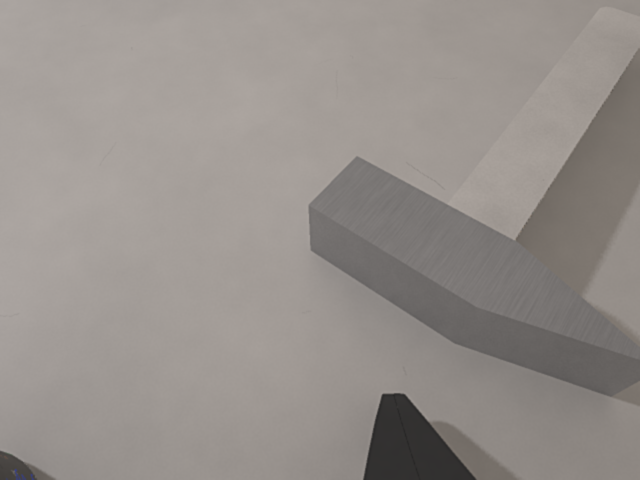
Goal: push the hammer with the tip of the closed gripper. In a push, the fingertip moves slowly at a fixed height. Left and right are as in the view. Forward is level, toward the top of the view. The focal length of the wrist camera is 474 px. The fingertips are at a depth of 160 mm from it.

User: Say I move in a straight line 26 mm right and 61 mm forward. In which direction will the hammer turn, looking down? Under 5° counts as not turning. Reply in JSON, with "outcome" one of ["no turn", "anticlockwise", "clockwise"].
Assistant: {"outcome": "no turn"}

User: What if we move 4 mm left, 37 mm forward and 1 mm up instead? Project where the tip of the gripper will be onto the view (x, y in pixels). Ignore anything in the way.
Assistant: (374, 299)

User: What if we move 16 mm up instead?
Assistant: (398, 386)

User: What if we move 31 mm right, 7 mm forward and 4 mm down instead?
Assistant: (476, 383)

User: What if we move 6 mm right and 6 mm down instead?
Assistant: (407, 405)
